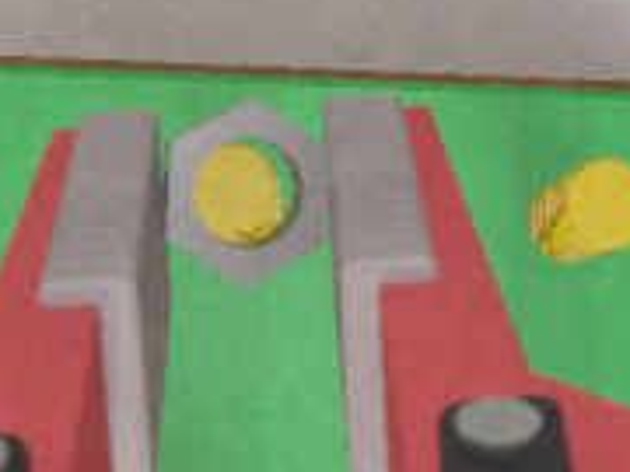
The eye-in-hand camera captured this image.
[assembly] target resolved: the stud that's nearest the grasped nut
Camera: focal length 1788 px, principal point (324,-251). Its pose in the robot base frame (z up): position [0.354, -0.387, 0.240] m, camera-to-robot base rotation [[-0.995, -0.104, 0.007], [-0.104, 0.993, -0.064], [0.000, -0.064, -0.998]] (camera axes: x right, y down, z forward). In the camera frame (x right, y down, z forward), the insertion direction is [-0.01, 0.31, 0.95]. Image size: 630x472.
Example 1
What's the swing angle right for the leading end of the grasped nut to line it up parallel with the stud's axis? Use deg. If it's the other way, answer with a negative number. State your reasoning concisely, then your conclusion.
Leading end at (241,189)
10 mm back along its center line: (252,193)
If it were straight, that would be at (237,179)
The difference has a component of 15.8 px right
At about 12.87 px/mm, that's 15.8 / 12.87 = 1.2 mm
Its back end leans asin(1.2 / 10) = 7° that way, so its leading end points left
Answer: 7
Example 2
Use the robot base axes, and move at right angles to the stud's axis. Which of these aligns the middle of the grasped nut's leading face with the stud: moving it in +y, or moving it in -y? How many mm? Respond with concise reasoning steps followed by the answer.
Move right ≈ -1.0 mm, along [-0.99, -0.10, -0.01]
Move down in the image ≈ -0.8 mm, along [-0.10, 0.96, 0.25]
y: -1.0 × -0.1 + -0.8 × 0.96 = -0.7 mm
Answer: 0.7 mm -y
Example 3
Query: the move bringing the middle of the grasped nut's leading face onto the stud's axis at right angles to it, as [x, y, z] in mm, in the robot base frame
[1.1, -0.7, -0.2]
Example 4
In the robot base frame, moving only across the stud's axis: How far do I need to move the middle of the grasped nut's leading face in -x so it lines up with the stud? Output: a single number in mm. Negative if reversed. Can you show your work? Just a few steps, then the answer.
Move right ≈ -1.0 mm, along [-0.99, -0.10, -0.01]
Move down in the image ≈ -0.8 mm, along [-0.10, 0.96, 0.25]
x: -1.0 × -0.99 + -0.8 × -0.1 = 1.1 mm
Answer: -1.1
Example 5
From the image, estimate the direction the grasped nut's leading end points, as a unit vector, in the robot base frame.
[0.12, 0.16, -0.98]
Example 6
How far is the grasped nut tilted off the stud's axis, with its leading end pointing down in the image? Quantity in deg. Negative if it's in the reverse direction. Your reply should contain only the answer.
-6
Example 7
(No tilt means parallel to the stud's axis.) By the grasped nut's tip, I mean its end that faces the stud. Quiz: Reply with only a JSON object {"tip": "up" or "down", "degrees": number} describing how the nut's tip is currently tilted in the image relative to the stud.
{"tip": "up", "degrees": 6}
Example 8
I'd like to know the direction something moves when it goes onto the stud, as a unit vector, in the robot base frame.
[-0.02, 0.25, -0.97]
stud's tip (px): (233,188)
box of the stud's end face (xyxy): [189, 143, 276, 232]
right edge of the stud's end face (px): (276,188)
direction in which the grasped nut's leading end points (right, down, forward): [-0.13, 0.21, 0.97]
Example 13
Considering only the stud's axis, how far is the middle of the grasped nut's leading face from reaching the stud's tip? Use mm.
Unclear when looking along the axis: roughly 0 to 13 mm. A look from the side would help.
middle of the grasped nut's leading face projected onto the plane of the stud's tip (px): (245,197)
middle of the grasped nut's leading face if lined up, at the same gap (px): (229,179)
